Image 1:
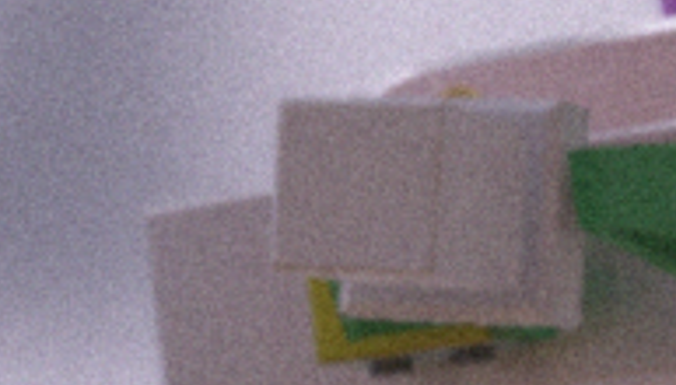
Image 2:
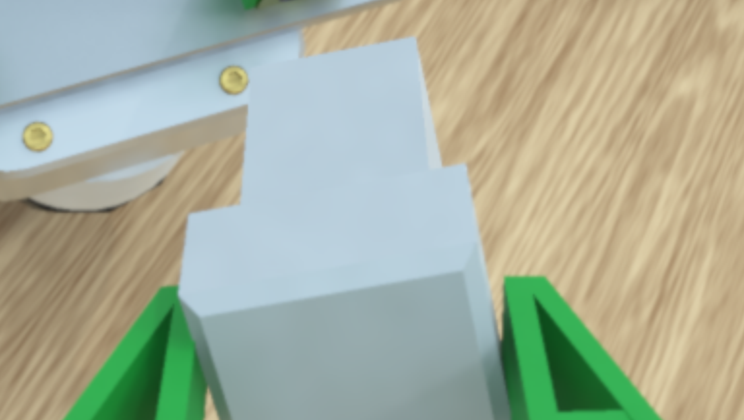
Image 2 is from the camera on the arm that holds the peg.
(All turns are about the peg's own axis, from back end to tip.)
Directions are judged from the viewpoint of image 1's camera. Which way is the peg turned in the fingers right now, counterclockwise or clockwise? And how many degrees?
Clockwise, 10°
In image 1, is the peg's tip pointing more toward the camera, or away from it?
Toward
